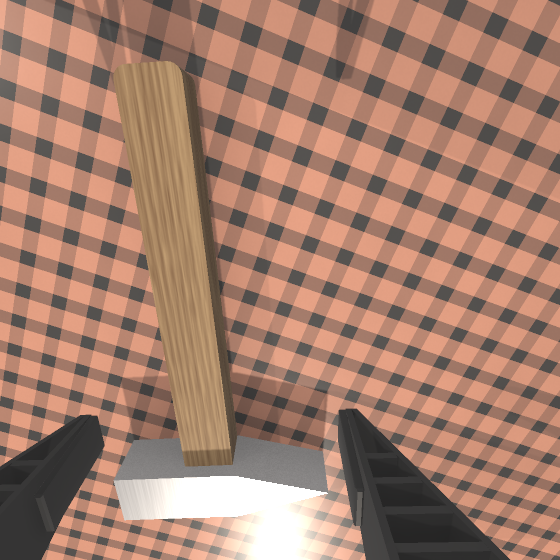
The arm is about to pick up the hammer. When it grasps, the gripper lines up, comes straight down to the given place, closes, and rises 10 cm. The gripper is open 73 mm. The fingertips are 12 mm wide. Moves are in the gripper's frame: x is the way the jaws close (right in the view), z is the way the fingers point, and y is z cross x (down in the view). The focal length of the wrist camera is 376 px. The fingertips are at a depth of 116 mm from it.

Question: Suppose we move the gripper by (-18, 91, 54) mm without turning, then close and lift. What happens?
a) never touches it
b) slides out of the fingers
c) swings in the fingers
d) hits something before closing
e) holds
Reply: d

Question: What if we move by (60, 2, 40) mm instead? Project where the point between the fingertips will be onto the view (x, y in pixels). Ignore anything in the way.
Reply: (381, 357)

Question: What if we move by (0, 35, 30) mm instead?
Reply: (238, 445)

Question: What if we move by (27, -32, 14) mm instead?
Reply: (302, 311)

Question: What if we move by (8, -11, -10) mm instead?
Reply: (240, 419)
